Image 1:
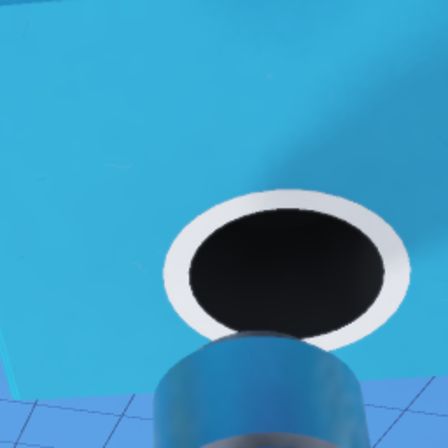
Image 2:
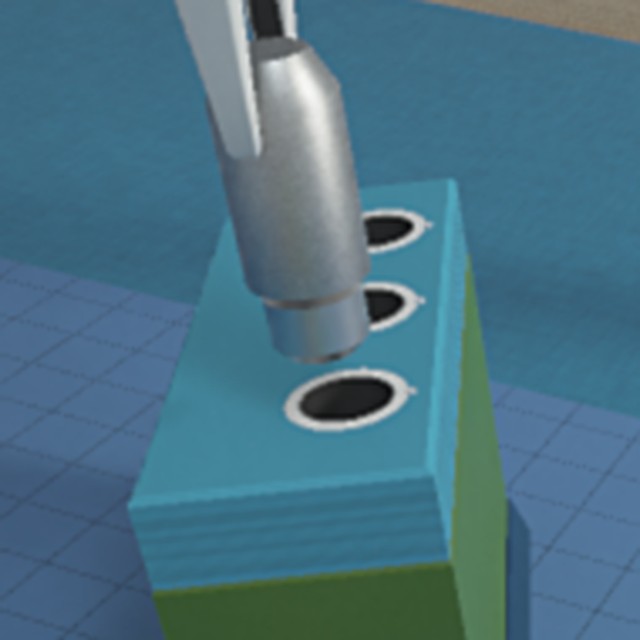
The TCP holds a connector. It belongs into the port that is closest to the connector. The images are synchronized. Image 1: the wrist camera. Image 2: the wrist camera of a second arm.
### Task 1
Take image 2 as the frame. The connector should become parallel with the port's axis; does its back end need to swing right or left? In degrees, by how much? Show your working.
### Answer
Tip at [323, 349]
50 mm back along its center line: [266, 62]
If it were straight, that would be at [262, 65]
The difference has a component of 4.5 px right
At about 6.22 px/mm, that's 4.5 / 6.22 = 0.7 mm
Its back end leans asin(0.7 / 50) = 1° that way, so its tip points left
Answer: 1° left
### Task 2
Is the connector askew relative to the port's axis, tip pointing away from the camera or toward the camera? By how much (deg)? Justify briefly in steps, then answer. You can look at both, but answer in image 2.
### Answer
Tip at [323, 349]
50 mm back along its center line: [266, 62]
If it were straight, that would be at [262, 65]
The difference has a component of 2.9 px away from the camera
At about 1.88 px/mm, that's 2.9 / 1.88 = 1.5 mm
Its back end leans asin(1.5 / 50) = 2° that way, so its tip points toward the camera
Answer: 2° toward
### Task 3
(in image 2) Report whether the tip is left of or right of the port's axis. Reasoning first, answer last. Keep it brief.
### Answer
Tip at [323, 349], port at [346, 398]
Gap along the axis ≈ 11.9 mm
Pushed straight in, it lands at [336, 408]
Its miss has a component of 11.9 px left
Scale that way ≈ 5.44 px/mm
Offset = 11.9 / 5.44 = 2.2 mm
Answer: left
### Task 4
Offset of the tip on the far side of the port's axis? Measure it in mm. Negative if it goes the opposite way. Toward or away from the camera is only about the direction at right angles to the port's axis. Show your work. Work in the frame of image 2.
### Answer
Image 2: tip at [323, 349], port at [346, 398]
Image 1: tip at [254, 377], port at [286, 276]
Let g be the gap along the axis, d the offset away from image 2's camera, and s the offset to the right in image 2
s ≈ -2.2 mm
In image 2 it looks 9.3 mm out along the axis: 0.89 g + 0.45 d = 9.3
In image 1 it looks -3.4 mm across the axis (right is positive): 0.98 d + 0.2 s = -3.4
Solving: g = 12.0 mm, d = -3.0 mm
Answer: -3.0
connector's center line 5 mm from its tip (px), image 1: [259, 429]
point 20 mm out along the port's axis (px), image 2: [325, 298]
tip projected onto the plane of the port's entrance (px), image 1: [249, 267]
